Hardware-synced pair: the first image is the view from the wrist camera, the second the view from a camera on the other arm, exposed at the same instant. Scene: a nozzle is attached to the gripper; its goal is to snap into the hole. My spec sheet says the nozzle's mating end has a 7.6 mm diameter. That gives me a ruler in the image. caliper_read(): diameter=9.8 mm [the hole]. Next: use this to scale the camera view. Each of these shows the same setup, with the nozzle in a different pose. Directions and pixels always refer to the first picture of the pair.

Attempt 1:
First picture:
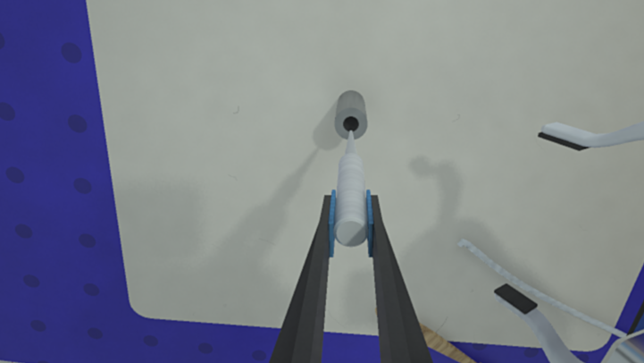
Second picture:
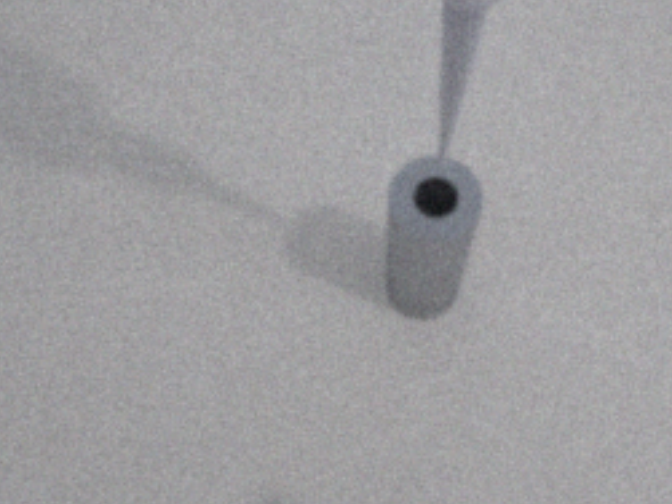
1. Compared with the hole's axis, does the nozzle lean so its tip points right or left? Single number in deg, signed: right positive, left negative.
0
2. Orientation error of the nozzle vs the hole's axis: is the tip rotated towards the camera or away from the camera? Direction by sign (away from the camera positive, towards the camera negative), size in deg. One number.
0
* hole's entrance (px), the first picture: (351, 124)

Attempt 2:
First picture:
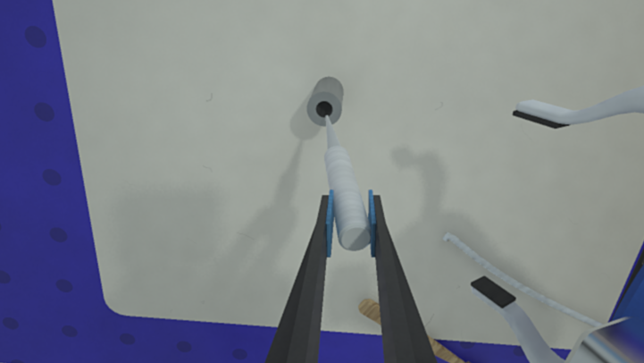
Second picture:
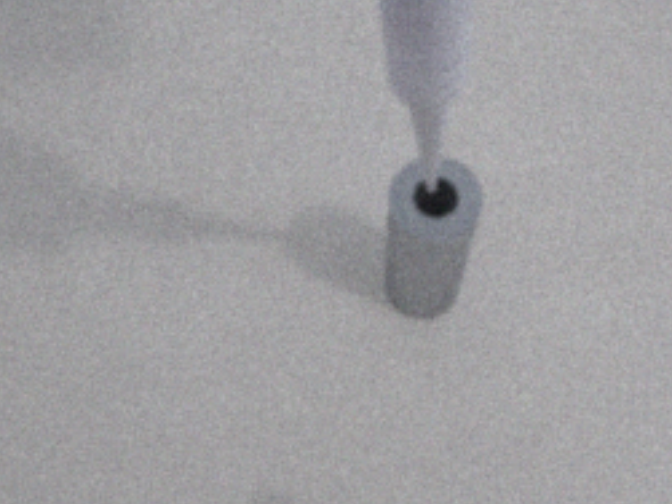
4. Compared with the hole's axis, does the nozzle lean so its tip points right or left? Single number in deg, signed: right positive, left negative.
-8
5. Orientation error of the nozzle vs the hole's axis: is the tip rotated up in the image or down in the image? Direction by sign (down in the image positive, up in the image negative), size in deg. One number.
-6
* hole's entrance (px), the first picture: (324, 109)

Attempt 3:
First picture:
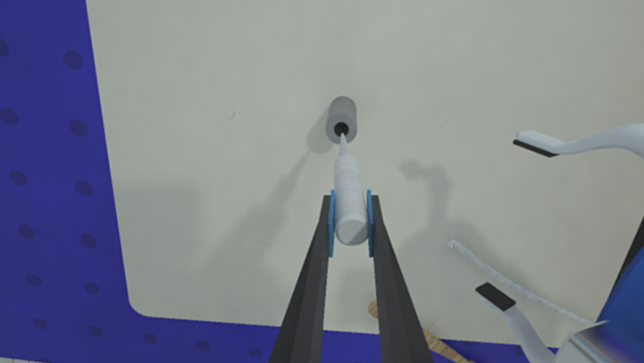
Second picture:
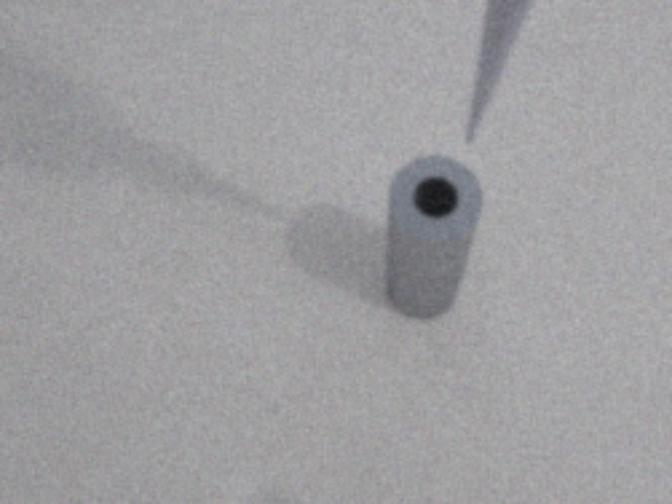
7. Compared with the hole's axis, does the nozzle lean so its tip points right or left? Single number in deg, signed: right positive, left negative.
-3
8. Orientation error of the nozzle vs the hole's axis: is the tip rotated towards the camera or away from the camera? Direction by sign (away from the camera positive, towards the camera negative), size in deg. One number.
1
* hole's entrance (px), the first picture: (341, 129)

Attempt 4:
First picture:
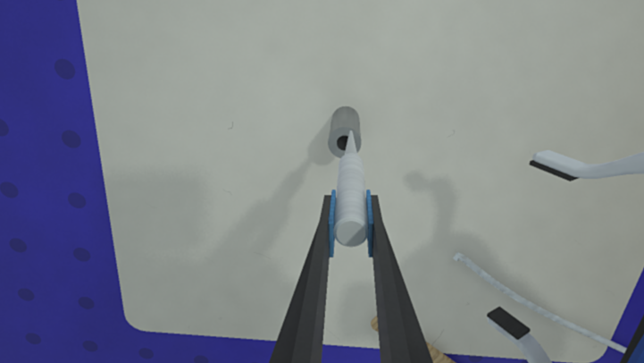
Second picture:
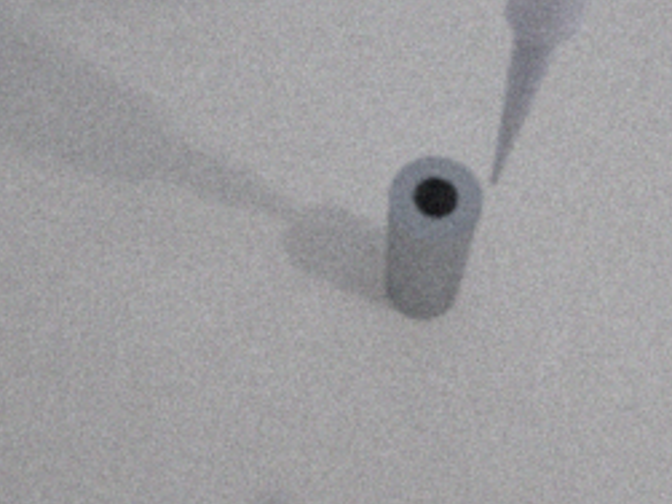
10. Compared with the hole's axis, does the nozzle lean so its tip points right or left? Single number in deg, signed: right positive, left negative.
0
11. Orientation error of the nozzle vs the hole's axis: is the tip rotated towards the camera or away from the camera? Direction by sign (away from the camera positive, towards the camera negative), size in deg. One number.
0
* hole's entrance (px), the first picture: (344, 143)
